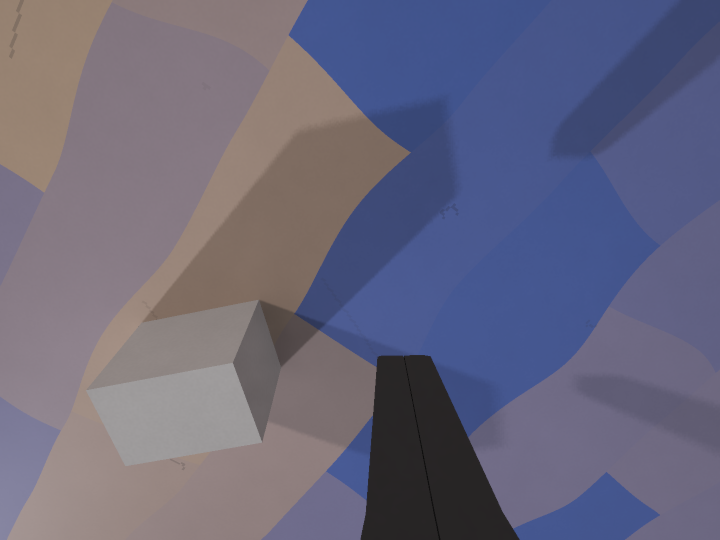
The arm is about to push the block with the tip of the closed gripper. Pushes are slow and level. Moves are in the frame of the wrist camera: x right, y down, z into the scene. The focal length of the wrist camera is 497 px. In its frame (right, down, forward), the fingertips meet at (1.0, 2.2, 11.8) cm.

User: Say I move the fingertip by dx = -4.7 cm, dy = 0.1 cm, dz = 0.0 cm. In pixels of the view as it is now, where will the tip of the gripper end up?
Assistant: (205, 366)

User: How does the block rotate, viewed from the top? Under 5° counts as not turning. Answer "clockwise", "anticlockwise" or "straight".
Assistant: anticlockwise

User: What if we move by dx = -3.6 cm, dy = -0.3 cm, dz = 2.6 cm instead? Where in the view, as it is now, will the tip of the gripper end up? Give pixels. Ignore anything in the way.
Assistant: (272, 337)

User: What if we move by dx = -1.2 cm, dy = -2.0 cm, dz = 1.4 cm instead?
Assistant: (352, 278)

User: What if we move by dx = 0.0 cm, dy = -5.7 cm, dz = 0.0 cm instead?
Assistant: (403, 123)

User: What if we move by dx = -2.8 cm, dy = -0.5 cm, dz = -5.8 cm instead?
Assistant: (216, 414)
